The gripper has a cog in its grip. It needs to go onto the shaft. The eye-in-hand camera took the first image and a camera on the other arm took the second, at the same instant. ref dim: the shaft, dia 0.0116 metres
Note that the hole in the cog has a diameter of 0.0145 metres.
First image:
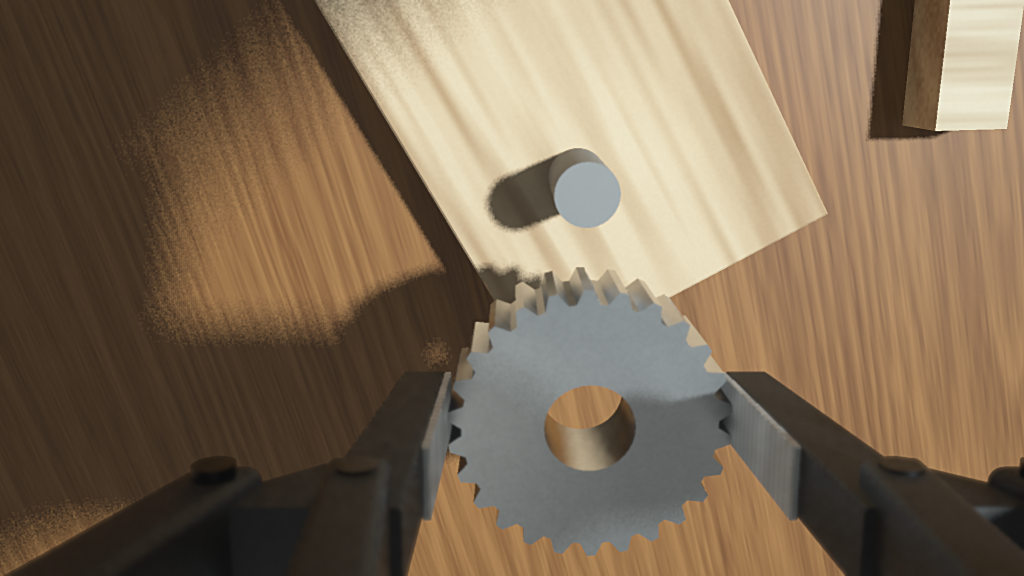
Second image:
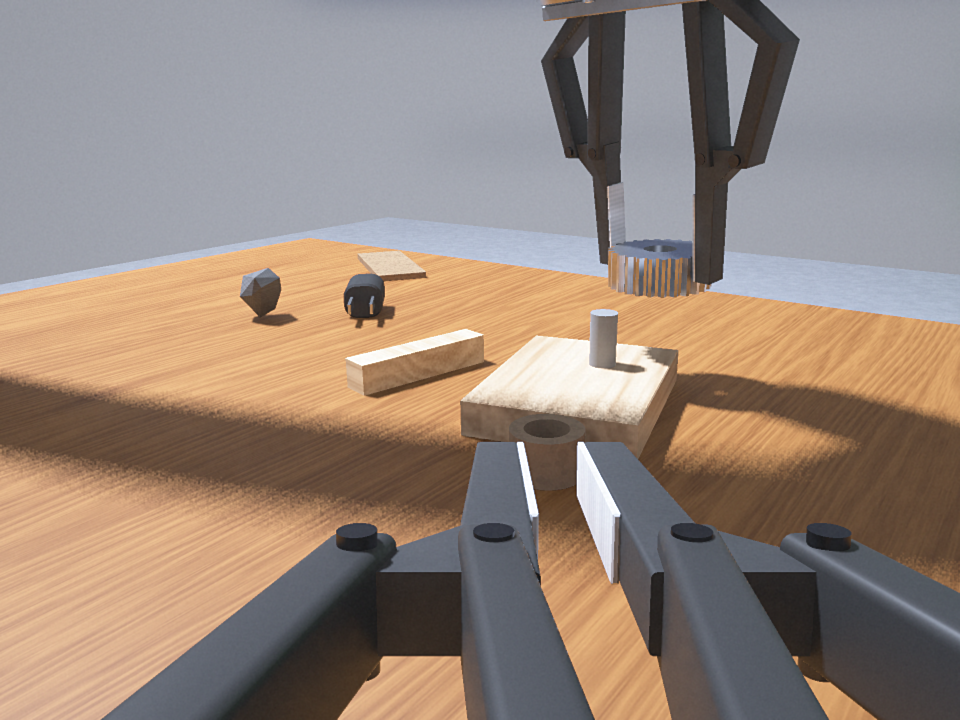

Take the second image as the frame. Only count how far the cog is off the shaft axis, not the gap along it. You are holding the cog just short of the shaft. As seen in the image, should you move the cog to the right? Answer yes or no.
No
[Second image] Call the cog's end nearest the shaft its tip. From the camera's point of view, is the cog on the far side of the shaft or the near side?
The far side
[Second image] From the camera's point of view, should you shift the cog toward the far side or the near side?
The near side
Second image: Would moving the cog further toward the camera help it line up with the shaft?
Yes
